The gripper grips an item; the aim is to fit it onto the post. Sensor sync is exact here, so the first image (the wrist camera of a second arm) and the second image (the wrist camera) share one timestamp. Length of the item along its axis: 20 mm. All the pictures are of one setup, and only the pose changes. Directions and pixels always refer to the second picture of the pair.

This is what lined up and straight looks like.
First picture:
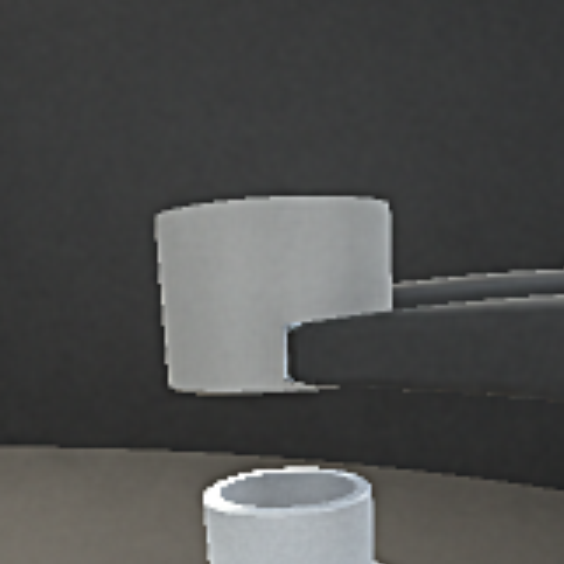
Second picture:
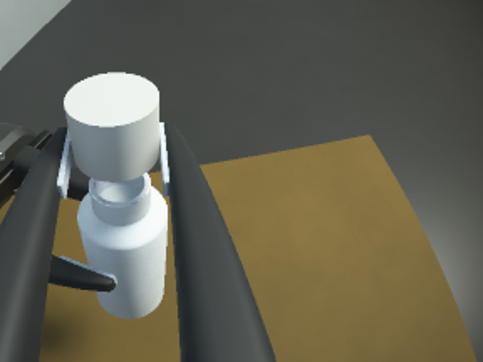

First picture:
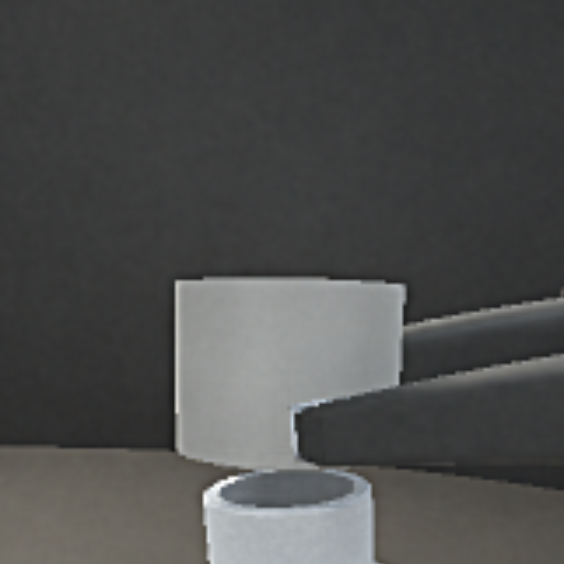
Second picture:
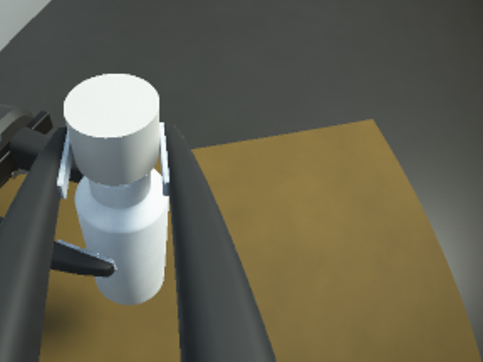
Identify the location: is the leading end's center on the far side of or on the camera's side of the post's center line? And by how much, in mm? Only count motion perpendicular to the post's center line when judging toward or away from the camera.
camera's side, 0.1 mm
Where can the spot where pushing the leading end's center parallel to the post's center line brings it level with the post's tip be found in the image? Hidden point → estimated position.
(117, 163)
